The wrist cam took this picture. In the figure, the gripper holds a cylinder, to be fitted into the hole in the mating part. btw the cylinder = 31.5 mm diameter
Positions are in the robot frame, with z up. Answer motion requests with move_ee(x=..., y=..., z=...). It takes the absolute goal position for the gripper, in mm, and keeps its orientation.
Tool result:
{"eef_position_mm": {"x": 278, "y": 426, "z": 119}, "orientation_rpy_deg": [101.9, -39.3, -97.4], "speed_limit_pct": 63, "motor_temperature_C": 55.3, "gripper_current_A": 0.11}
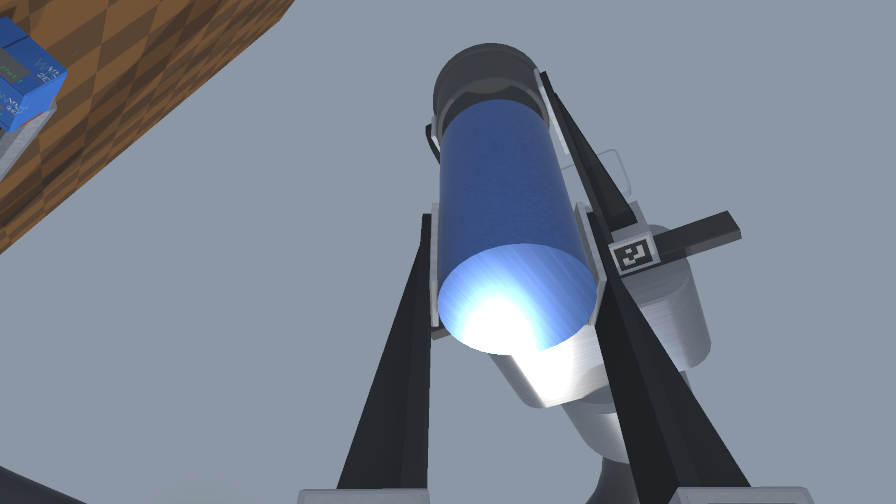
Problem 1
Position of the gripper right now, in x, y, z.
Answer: {"x": 278, "y": 426, "z": 119}

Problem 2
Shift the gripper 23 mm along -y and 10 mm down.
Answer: move_ee(x=278, y=403, z=109)
